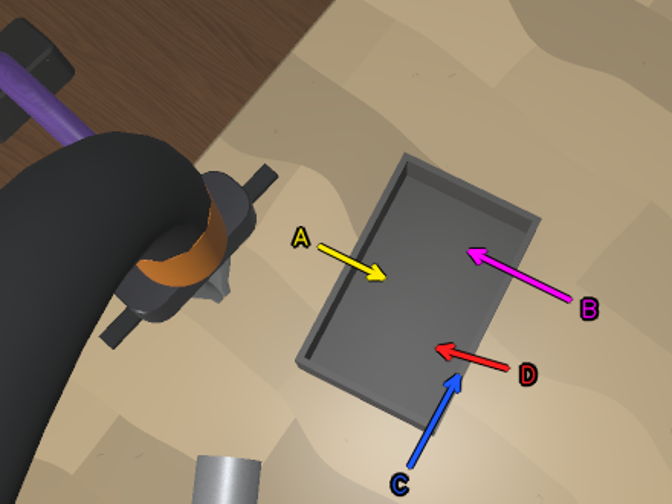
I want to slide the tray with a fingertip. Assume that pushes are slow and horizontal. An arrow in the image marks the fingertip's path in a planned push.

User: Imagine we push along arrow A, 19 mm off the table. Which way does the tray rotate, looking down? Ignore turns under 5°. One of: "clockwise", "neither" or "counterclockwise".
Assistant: neither
